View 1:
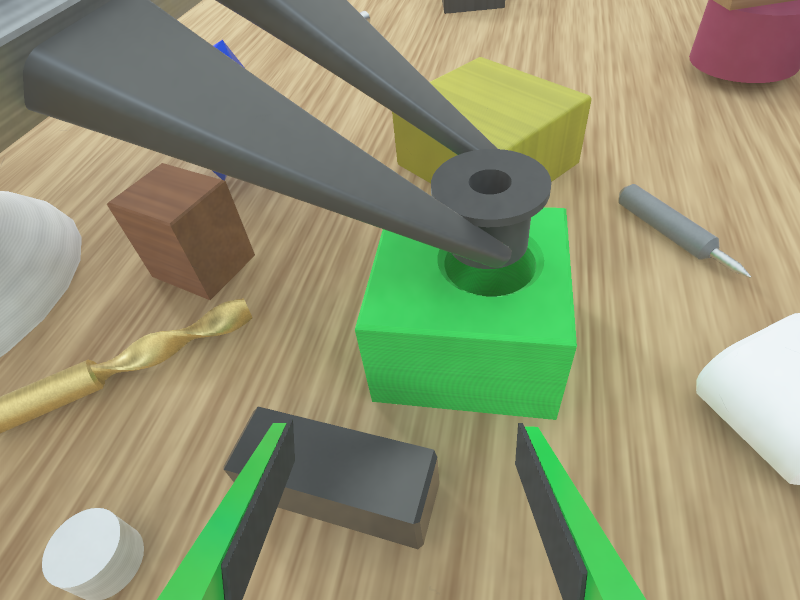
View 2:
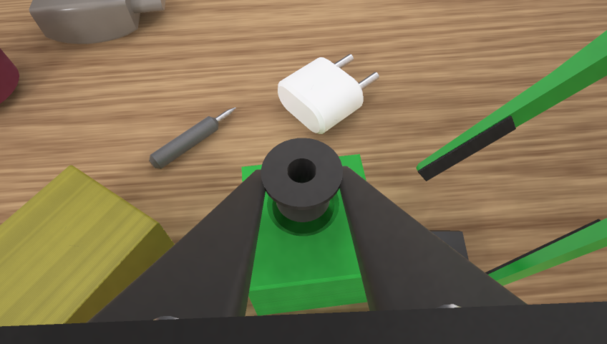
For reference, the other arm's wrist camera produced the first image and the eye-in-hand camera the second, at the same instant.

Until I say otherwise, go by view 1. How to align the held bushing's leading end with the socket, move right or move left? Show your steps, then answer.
Bottom at [487, 241], socket at [490, 258]
Gap along the axis ≈ 5.3 mm
Pushed straight in, it lands at [486, 257]
Its miss has a component of 3.3 px left
Scale that way ≈ 4.11 px/mm
Offset = 3.3 / 4.11 = 0.8 mm
Answer: right
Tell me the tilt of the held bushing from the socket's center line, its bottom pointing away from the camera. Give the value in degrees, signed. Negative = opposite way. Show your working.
Bottom at [487, 241]
10 mm back along its center line: [488, 208]
If it were straight, that would be at [489, 208]
The difference has a component of 0.0 px away from the camera
At about 2.79 px/mm, that's 0.0 / 2.79 = 0.0 mm
Its back end leans asin(0.0 / 10) = 0° that way
Answer: 0
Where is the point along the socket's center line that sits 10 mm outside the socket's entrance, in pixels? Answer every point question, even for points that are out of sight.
[491, 226]
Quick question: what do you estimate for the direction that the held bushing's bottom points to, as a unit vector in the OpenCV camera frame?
[0.09, 0.67, 0.74]
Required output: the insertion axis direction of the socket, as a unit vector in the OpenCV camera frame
[0.09, 0.67, 0.74]
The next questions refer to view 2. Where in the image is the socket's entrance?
[303, 202]
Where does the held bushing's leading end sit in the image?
[302, 197]
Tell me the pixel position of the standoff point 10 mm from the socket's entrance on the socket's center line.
[302, 188]
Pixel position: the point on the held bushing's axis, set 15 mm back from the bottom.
[301, 174]
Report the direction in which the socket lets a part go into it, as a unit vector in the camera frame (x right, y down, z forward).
[0.02, 0.55, 0.83]
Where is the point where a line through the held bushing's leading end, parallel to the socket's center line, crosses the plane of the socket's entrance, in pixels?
[303, 204]
